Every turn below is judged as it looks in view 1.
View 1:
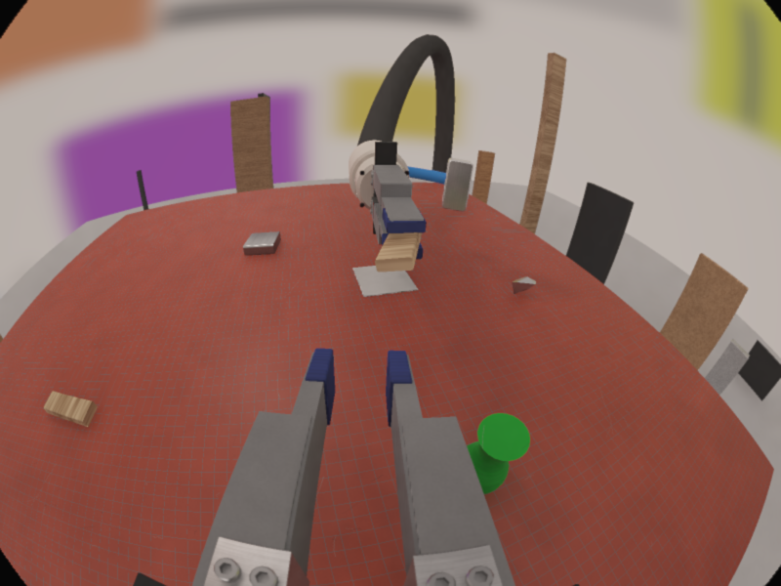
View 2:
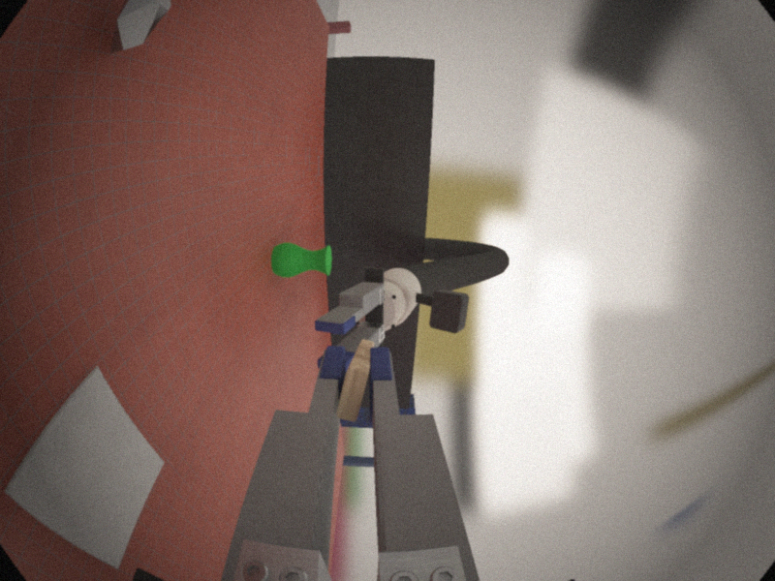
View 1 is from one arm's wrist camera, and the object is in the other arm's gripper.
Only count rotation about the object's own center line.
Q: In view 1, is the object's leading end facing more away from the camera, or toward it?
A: Toward
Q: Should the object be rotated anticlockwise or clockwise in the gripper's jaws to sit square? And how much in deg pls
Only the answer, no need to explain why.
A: Clockwise, 13°
